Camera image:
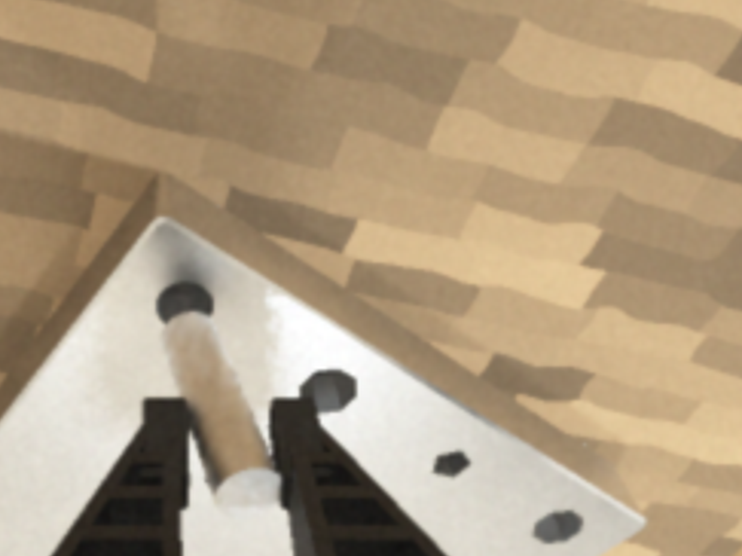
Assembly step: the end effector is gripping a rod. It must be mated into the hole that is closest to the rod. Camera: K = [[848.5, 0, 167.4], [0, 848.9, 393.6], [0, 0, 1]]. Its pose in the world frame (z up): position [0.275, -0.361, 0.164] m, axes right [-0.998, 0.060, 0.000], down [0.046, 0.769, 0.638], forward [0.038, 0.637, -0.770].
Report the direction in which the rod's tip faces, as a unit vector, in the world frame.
[0.20, -0.01, -0.98]

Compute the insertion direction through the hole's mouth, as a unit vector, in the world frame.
[0.00, 0.00, -1.00]

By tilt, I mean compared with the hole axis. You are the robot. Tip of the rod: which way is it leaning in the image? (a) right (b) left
b

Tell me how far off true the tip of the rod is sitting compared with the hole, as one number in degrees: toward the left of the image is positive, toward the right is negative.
12°

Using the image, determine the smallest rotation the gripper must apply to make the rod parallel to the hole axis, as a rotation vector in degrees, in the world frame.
[0, 12, 0]
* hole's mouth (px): [184, 306]
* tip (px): [188, 336]
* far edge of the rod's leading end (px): [189, 358]
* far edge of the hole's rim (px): [185, 330]
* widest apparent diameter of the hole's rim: 59 px
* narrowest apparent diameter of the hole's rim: 49 px
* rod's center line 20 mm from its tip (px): [213, 400]
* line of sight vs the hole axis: 34°
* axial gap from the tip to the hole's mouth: 9.6 mm
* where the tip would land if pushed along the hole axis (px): [187, 308]
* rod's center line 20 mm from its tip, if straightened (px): [190, 402]
